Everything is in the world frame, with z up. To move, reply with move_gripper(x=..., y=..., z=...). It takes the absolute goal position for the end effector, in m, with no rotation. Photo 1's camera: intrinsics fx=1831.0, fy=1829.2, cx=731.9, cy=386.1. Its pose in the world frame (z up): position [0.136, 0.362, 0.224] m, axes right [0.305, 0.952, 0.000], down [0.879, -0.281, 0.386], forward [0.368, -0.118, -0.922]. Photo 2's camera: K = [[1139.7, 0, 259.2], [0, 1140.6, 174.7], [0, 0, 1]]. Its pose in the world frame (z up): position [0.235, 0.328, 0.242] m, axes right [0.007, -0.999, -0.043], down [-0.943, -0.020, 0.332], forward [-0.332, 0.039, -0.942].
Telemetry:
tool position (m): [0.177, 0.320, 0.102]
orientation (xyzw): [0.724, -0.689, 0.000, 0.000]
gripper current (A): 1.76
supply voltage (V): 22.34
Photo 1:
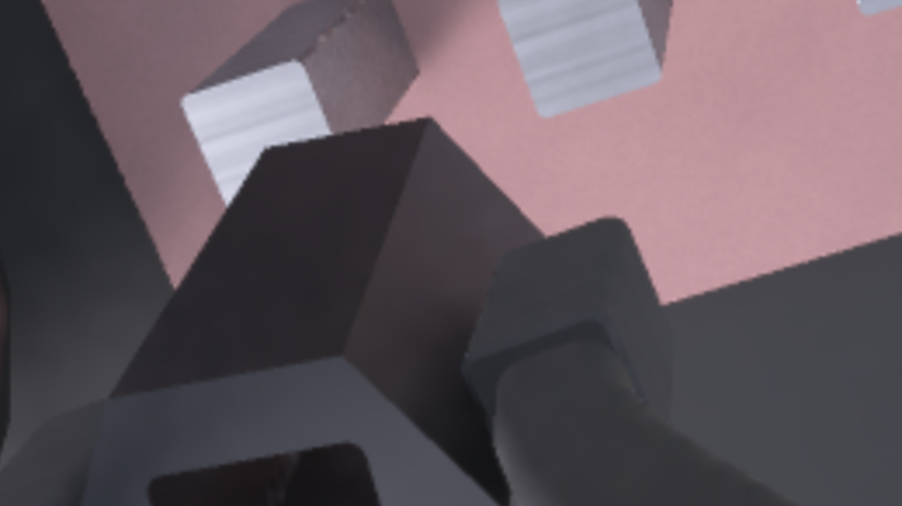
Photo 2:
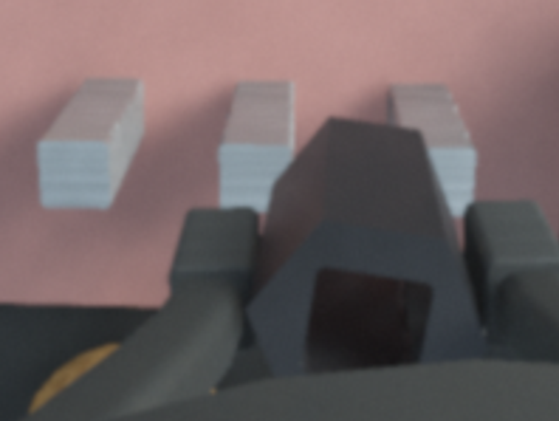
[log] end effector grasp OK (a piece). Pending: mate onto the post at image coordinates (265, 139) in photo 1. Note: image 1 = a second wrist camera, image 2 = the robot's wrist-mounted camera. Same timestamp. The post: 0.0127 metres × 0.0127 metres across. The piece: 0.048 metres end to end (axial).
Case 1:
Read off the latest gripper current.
1.76 A
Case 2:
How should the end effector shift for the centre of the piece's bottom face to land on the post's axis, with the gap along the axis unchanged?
move_gripper(x=0.169, y=0.305, z=0.102)
